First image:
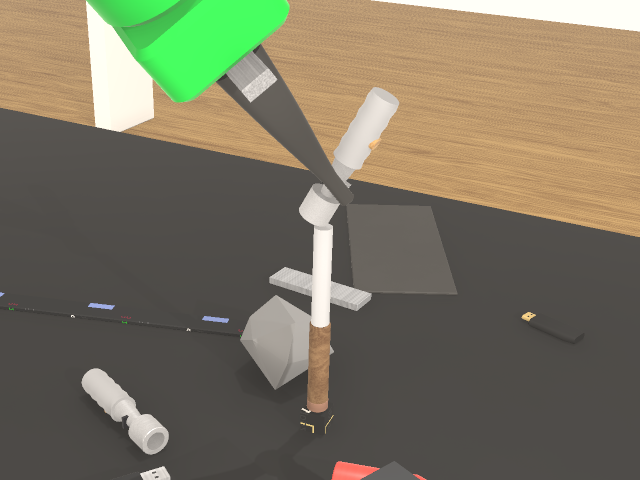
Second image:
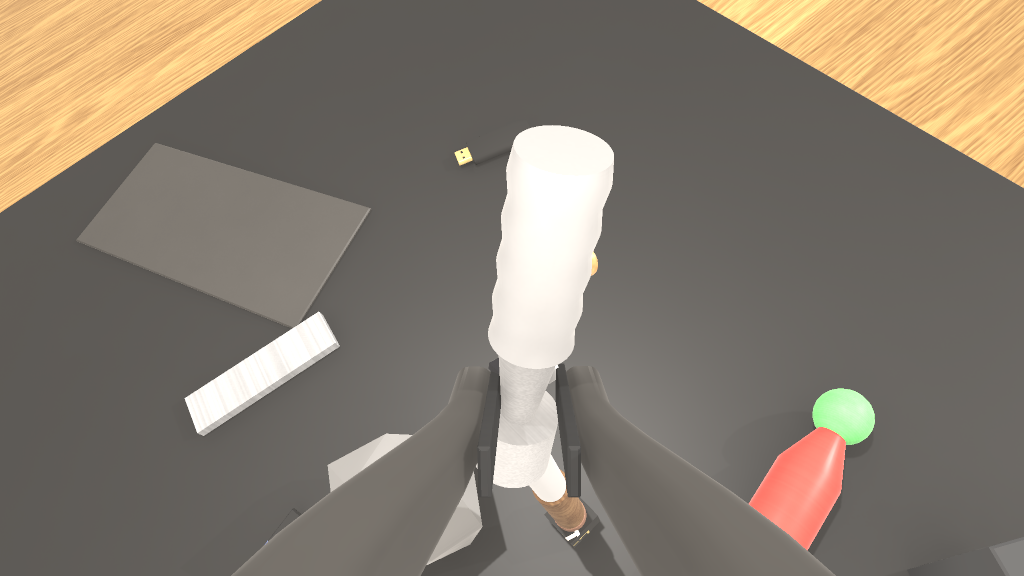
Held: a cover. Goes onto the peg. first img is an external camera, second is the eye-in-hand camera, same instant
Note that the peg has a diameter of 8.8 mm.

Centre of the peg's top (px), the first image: (323, 226)
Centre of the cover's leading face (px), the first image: (313, 216)
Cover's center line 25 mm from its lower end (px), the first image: (339, 173)
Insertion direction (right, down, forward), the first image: [-0.03, 0.91, 0.42]
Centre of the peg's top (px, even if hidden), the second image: (515, 434)
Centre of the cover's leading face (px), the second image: (510, 455)
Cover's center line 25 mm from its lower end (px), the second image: (526, 367)
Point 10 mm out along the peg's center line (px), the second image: (505, 420)
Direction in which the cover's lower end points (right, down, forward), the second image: [-0.10, 0.76, 0.65]
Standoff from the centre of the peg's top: 0.0060 m
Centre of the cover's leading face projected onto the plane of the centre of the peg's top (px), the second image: (516, 462)
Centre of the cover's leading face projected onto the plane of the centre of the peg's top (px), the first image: (312, 228)
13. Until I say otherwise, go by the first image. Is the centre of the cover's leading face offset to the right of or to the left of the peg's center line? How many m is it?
0.0049 m left
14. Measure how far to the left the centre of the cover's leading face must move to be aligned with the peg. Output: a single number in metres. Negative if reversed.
-0.0049
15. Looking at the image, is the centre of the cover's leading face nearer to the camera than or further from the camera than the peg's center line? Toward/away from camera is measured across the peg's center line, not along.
Nearer
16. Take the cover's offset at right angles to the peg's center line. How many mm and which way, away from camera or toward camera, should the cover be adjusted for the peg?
2.7 mm away from the camera.
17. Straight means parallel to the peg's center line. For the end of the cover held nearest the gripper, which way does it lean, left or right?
right
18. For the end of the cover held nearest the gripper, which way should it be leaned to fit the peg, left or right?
left
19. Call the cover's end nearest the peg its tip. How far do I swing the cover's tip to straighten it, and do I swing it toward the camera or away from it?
6°, toward the camera
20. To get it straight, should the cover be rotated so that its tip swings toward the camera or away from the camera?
Toward the camera
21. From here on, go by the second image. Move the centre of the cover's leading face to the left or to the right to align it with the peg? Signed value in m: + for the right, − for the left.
-0.0002
